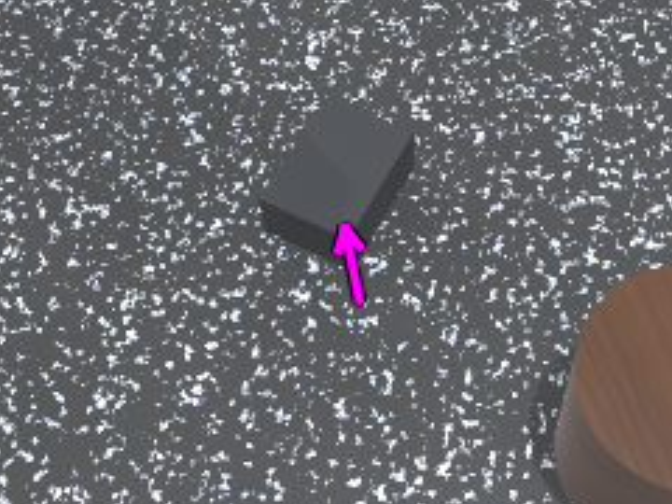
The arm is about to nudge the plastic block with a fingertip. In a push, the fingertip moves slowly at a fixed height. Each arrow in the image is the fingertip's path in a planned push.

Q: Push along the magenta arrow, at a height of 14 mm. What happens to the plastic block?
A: It slides along with almost no turn.

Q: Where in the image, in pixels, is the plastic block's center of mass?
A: (339, 182)

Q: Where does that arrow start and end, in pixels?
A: From (359, 300) to (344, 227)
